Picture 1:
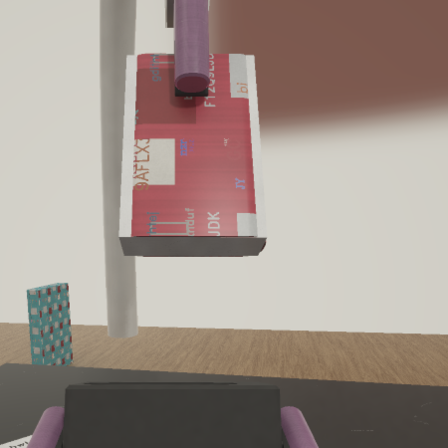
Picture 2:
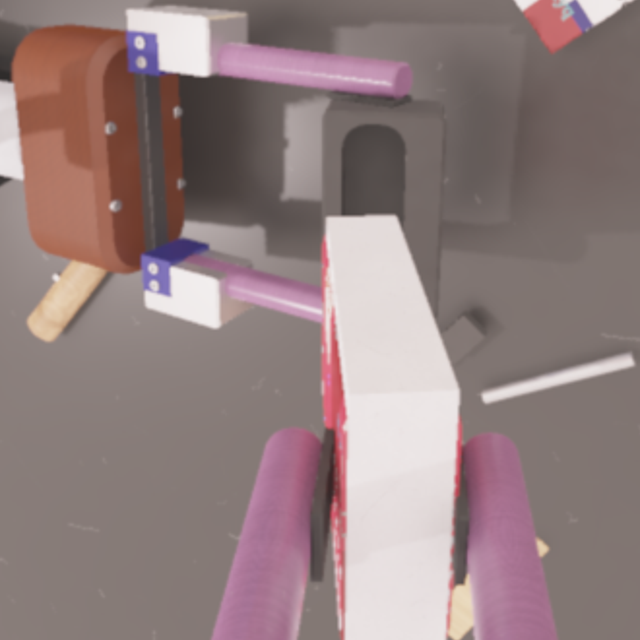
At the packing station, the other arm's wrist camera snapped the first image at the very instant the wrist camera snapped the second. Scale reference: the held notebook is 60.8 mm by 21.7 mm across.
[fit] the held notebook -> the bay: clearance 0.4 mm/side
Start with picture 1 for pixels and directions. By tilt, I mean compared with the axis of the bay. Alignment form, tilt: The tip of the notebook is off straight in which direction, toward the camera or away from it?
The tip is off straight by 7.8° toward the camera.
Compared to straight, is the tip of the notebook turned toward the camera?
Yes
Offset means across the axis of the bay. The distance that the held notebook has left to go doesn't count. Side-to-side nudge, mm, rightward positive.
-14 mm
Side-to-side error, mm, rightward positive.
14 mm
